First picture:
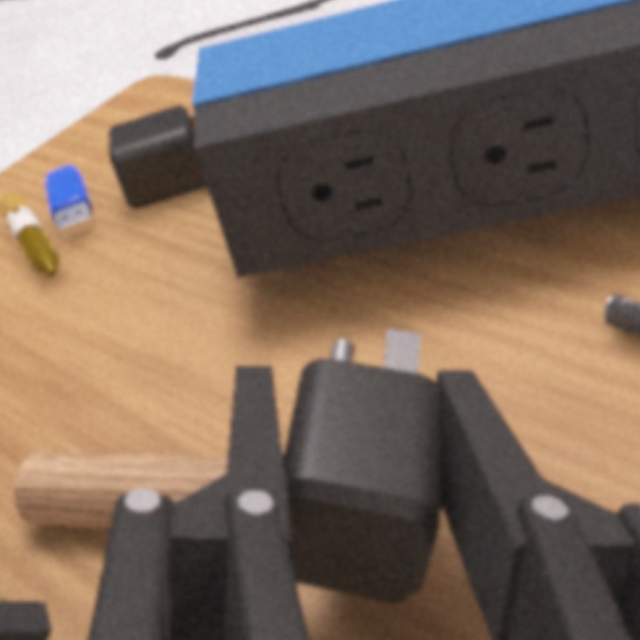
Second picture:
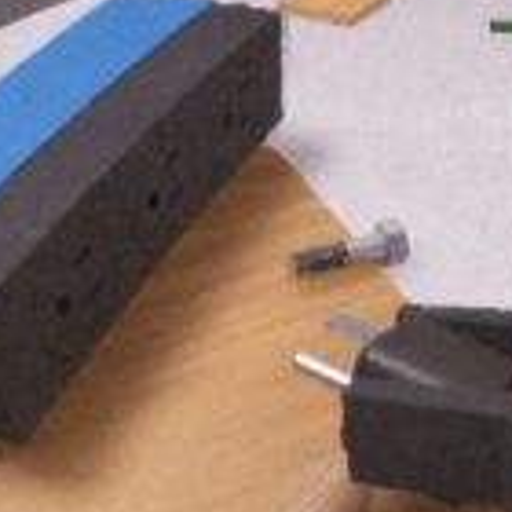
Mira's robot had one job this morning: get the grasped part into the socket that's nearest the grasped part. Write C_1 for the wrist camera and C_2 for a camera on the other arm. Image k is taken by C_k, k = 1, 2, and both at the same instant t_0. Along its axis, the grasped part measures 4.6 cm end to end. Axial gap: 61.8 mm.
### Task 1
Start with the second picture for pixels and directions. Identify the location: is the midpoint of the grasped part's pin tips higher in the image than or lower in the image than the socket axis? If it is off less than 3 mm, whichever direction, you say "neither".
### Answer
neither
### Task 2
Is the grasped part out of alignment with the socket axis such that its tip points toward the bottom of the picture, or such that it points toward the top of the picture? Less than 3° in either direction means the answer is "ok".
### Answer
up
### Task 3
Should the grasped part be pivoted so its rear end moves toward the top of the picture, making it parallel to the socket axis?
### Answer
yes
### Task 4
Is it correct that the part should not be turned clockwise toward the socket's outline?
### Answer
Yes
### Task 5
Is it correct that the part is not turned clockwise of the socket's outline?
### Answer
No
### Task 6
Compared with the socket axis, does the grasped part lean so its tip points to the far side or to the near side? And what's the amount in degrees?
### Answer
far side, 8°
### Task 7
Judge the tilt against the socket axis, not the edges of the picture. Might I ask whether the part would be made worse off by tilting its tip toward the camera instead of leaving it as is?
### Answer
No
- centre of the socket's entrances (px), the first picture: (344, 188)
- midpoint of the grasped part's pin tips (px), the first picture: (373, 351)
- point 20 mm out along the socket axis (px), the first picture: (351, 231)
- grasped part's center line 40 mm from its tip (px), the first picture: (352, 522)
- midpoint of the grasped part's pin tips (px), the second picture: (312, 350)
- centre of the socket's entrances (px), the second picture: (76, 289)
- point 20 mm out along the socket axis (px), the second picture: (146, 305)
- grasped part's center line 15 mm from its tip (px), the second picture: (370, 378)
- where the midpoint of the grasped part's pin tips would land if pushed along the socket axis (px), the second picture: (76, 290)
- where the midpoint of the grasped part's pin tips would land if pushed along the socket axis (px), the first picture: (344, 189)
